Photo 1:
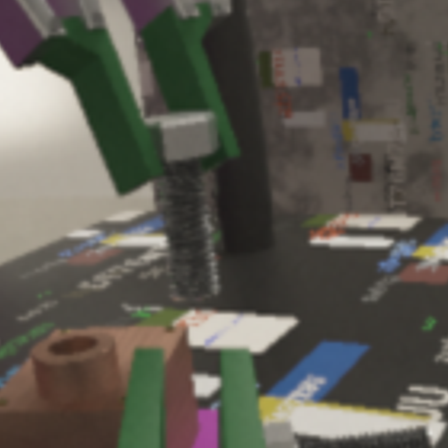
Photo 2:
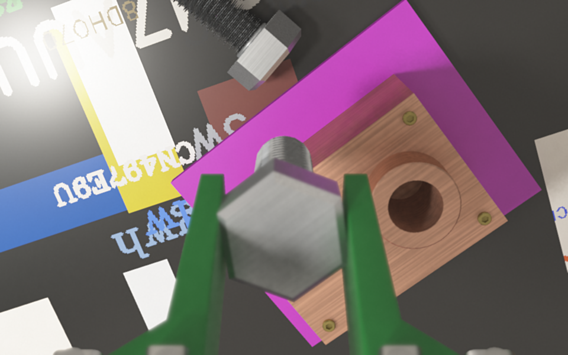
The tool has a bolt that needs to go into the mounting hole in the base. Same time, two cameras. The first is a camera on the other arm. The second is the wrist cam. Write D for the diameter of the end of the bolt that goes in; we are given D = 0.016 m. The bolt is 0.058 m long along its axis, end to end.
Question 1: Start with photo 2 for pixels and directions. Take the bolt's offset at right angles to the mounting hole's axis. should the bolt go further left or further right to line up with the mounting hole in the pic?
further right

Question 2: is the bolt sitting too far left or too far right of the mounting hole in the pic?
too far left

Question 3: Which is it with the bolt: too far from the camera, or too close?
Too close to the camera, 26.5 mm.

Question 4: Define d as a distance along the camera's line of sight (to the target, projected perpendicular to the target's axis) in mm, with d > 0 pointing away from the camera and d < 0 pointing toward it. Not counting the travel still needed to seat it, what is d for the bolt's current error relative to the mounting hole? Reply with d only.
-26.5
